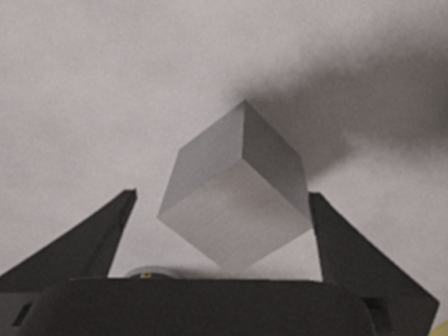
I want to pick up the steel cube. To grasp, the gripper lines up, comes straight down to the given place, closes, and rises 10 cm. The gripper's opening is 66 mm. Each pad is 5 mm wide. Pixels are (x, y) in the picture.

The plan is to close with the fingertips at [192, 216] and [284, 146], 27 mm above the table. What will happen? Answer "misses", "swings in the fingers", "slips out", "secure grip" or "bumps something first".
secure grip
